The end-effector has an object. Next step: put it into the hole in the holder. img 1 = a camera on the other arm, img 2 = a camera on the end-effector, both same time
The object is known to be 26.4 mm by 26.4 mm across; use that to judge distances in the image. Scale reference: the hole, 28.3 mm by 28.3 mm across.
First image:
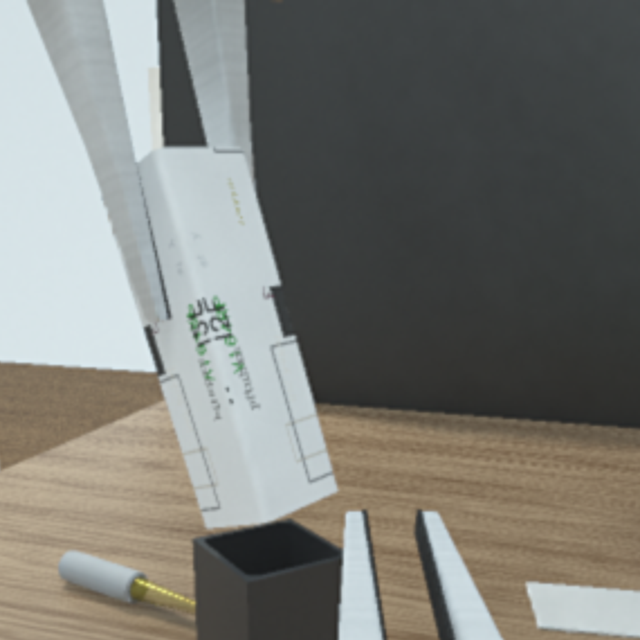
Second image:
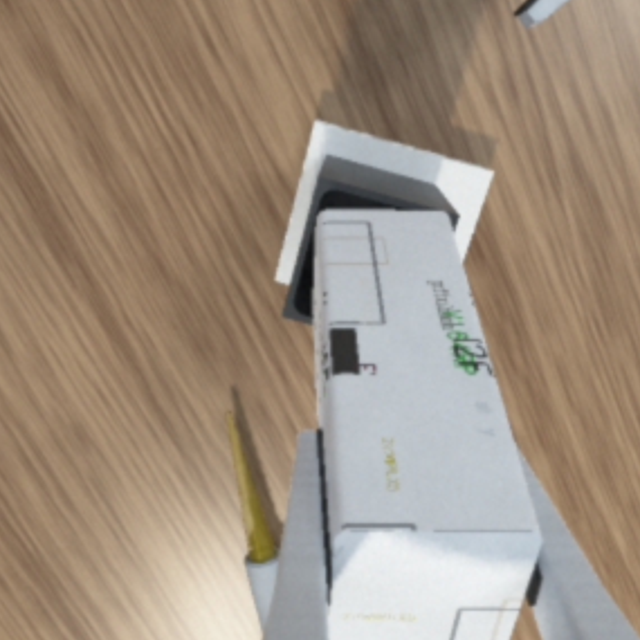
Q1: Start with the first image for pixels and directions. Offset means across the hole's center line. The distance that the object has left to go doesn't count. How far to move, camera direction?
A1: 2.8 mm away from the camera.
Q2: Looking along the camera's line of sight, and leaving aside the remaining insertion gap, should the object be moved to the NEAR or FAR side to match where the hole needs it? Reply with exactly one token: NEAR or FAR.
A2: FAR
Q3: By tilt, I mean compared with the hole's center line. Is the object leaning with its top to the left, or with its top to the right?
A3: Top to the left
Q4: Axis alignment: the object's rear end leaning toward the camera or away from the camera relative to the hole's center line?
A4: away
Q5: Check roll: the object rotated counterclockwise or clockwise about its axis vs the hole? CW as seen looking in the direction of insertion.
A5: counterclockwise
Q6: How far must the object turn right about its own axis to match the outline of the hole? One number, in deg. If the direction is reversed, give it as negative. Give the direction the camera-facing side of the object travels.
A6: -13.3
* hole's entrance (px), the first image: [271, 546]
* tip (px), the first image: [271, 509]
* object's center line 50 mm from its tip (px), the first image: [213, 315]
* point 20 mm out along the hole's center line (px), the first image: [271, 475]
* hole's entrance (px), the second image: [367, 267]
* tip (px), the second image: [378, 269]
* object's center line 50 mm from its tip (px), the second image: [402, 430]
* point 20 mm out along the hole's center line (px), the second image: [369, 288]
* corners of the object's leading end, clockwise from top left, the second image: [316, 210], [451, 210], [433, 322], [312, 322]
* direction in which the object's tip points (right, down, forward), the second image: [0.00, -0.70, 0.72]
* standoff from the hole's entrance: 11.7 mm
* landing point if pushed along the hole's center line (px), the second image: [376, 258]
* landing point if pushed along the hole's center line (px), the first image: [271, 550]
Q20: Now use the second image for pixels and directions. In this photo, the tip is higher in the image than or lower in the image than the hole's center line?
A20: higher
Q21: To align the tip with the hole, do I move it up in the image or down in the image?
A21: down
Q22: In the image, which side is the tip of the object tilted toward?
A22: Left
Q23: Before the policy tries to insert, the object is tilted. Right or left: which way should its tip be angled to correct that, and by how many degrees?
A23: Right, 4.1 degrees
